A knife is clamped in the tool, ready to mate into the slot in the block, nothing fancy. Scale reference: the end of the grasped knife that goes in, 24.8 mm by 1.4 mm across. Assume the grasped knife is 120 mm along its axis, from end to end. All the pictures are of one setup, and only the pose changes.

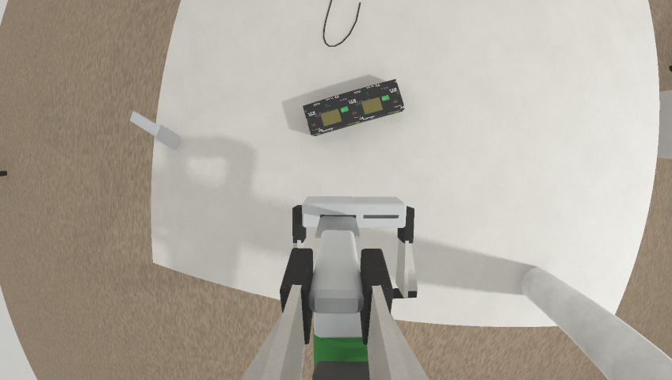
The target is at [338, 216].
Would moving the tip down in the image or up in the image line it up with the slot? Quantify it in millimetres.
0.2 mm up
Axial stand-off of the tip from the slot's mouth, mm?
Hard to tell from nearly end-on: roughly 0 to 8 mm. A side view would help.

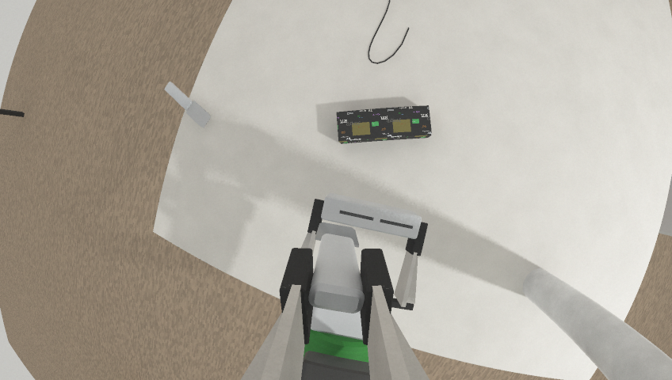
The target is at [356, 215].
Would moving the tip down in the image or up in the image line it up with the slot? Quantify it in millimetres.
5.7 mm up
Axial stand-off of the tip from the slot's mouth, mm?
Hard to tell from nearly end-on: roughly 0 to 18 mm. A side view would help.

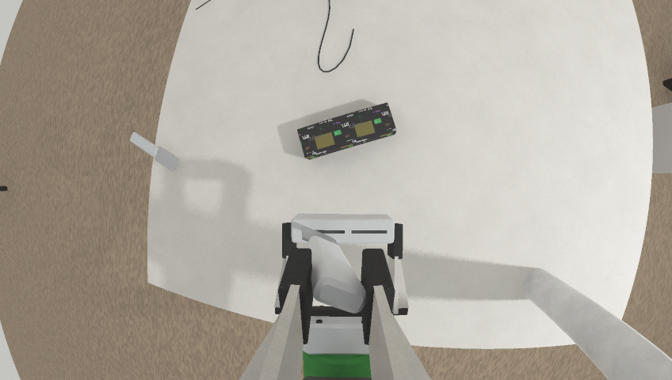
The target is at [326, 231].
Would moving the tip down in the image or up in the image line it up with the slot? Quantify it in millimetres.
0.2 mm down
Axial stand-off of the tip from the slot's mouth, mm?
Hard to tell from nearly end-on: roughly 0 to 10 mm. A side view would help.

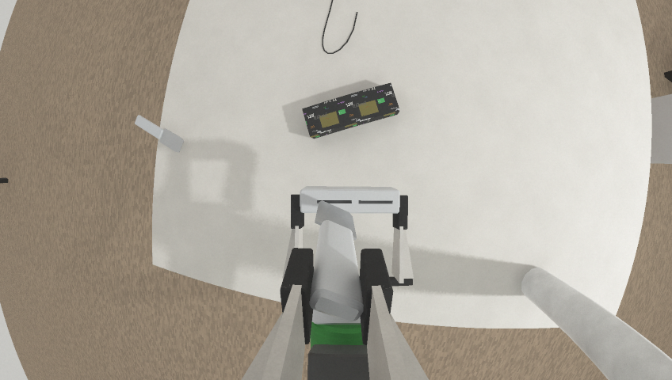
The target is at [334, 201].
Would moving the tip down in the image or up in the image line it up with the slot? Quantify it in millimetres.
2.1 mm up
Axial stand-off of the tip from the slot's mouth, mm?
Hard to tell from nearly end-on: roughly 0 to 20 mm. A side view would help.

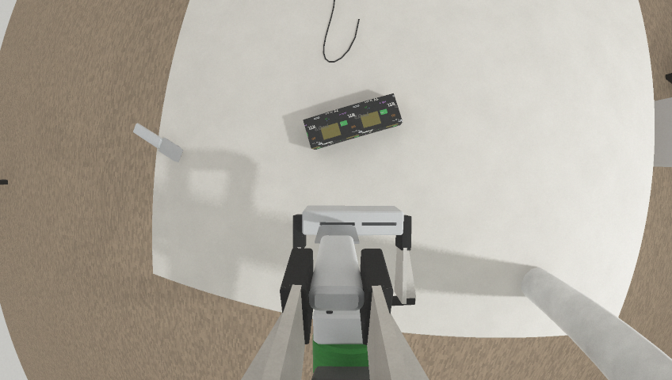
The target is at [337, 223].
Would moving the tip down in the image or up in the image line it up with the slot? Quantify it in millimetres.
0.0 mm
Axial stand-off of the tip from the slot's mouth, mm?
Hard to tell from nearly end-on: roughly 0 to 13 mm. A side view would help.
